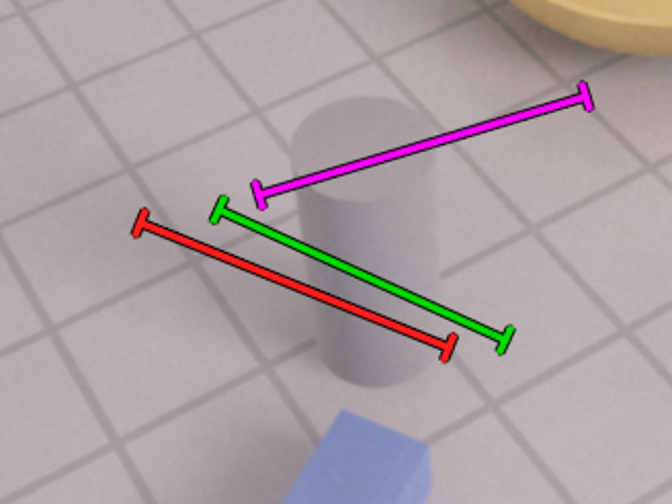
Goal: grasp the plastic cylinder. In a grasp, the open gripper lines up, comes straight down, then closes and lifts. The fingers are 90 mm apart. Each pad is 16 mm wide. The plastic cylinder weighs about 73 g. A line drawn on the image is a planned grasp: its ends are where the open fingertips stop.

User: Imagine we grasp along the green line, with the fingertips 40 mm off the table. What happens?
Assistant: It's held firmly, and lifts cleanly.
